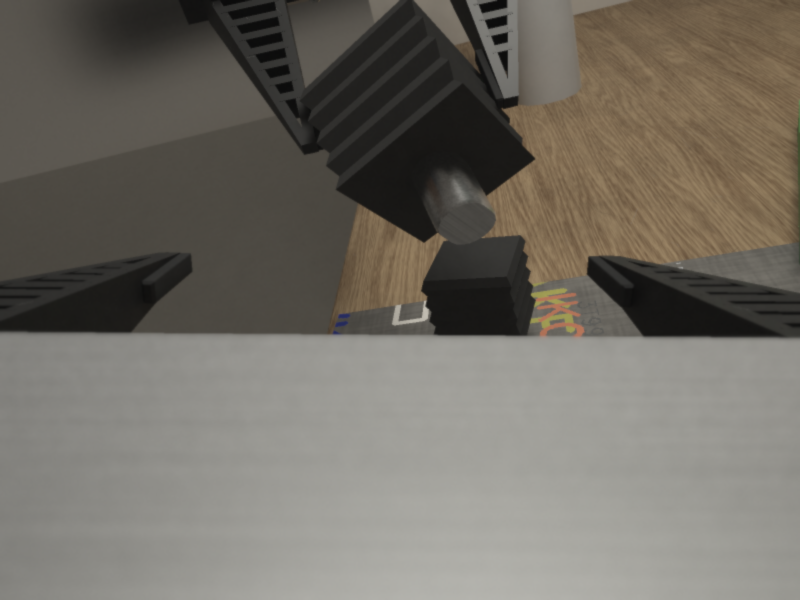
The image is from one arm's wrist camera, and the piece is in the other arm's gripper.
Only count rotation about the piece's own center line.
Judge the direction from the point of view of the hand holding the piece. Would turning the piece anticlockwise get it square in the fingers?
Yes
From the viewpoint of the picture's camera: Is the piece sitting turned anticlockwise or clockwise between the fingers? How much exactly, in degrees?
Anticlockwise, 31.3 deg
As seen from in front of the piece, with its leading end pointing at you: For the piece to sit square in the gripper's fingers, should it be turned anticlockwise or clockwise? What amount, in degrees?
Clockwise, 31.3 deg
